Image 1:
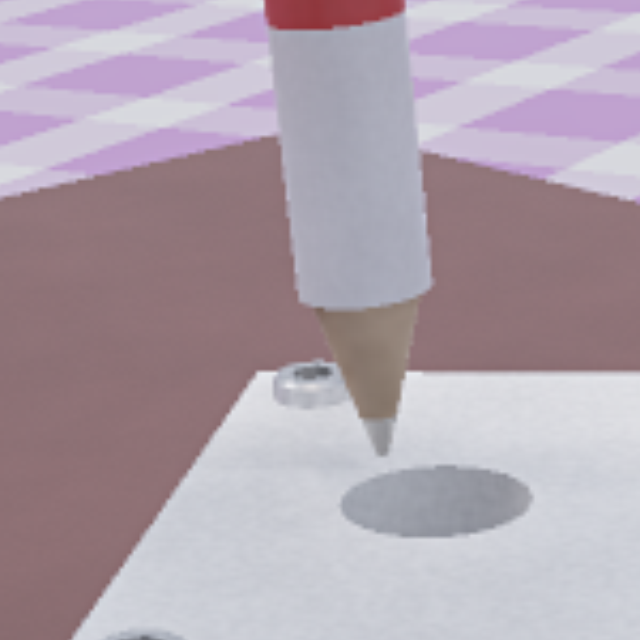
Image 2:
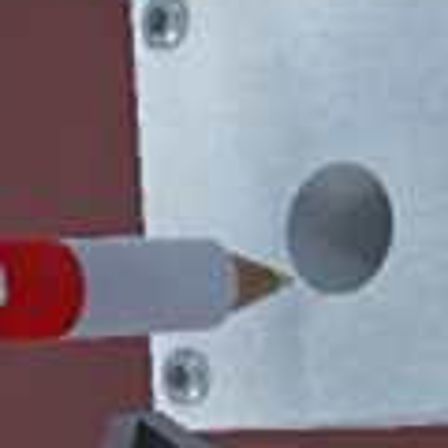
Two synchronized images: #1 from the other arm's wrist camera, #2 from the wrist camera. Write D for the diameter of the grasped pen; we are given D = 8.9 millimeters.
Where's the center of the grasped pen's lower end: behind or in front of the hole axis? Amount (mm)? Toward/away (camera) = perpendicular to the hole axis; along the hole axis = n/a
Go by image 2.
4 mm behind
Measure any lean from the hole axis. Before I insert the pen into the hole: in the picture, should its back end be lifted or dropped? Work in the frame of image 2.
Lifted
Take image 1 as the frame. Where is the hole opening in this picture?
(436, 500)
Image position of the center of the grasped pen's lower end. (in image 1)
(382, 454)
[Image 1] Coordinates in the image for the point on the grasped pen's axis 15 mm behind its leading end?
(359, 240)
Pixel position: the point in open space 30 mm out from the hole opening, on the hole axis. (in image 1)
(415, 45)
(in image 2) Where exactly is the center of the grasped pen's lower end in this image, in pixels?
(291, 280)
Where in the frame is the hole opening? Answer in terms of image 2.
(338, 228)
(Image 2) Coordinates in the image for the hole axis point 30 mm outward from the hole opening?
(93, 215)
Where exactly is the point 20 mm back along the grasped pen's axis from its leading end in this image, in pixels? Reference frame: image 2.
(134, 286)
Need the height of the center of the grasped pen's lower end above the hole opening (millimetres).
1
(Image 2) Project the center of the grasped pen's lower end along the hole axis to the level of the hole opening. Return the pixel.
(301, 281)
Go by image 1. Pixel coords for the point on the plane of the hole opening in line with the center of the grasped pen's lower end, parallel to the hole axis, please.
(383, 472)
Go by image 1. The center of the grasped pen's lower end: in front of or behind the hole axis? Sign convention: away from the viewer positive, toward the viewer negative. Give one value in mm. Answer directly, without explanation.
6
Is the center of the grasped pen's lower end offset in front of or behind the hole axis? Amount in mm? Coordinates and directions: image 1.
6 mm behind
